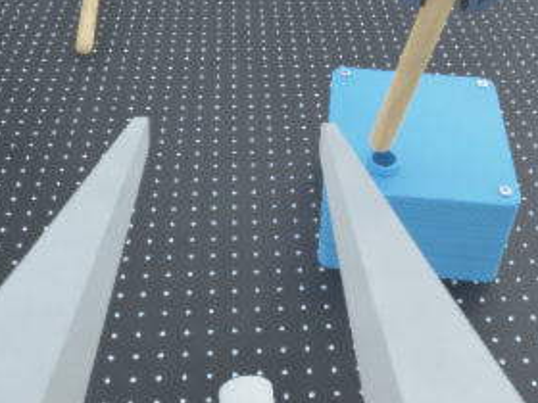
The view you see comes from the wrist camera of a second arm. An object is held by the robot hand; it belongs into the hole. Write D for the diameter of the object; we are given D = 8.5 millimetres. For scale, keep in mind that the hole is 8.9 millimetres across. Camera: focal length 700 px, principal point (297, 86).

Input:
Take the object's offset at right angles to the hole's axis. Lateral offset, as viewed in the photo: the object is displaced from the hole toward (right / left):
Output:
Left
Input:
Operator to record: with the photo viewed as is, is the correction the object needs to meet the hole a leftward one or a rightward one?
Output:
Rightward
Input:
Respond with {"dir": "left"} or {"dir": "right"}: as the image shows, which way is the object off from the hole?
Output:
{"dir": "left"}
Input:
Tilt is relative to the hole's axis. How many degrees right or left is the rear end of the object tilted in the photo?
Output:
11° right.
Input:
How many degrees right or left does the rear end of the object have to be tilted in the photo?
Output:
11° left.
